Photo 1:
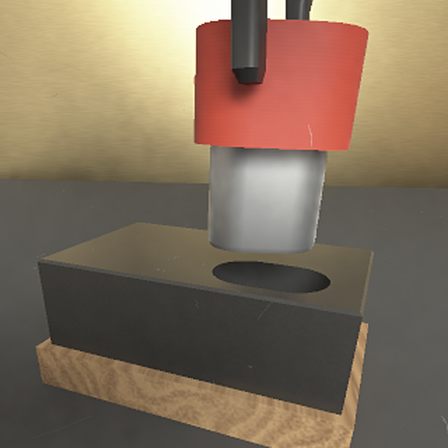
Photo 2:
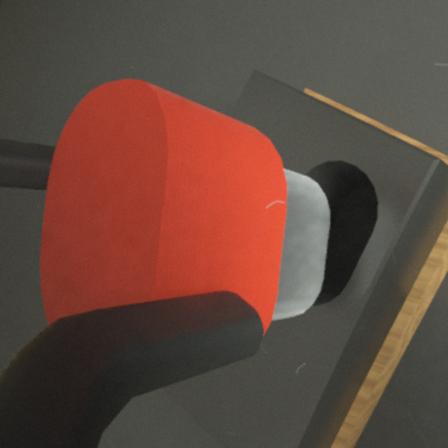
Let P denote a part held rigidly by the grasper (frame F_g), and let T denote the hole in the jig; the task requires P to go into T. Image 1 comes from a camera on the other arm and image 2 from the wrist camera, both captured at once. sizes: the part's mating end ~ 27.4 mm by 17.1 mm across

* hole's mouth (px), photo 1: (269, 275)
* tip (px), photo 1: (260, 244)
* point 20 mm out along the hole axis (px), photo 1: (277, 196)
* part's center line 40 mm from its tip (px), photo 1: (276, 60)
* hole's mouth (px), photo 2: (320, 233)
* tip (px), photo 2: (291, 245)
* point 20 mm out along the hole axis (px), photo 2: (262, 227)
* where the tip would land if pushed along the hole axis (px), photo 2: (311, 246)
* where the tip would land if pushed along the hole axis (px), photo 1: (257, 272)

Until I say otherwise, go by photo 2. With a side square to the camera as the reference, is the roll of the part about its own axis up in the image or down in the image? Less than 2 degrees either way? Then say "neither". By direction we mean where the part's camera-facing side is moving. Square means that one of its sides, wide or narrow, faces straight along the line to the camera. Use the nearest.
down

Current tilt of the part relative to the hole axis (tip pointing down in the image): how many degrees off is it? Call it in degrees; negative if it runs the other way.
1

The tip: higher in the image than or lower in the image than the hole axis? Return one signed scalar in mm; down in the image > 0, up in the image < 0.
2.9

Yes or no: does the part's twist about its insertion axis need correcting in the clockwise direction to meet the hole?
Yes

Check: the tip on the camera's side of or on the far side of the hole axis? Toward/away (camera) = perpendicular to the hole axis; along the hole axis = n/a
far side

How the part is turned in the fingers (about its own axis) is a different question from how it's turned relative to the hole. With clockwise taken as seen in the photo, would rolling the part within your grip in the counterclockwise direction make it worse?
Yes

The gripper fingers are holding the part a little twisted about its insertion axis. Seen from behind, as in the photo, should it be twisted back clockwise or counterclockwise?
Clockwise

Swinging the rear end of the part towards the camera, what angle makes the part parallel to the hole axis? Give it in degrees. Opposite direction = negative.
0

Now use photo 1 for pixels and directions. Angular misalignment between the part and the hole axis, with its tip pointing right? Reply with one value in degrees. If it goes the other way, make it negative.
0

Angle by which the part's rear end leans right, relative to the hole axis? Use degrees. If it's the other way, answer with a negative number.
0
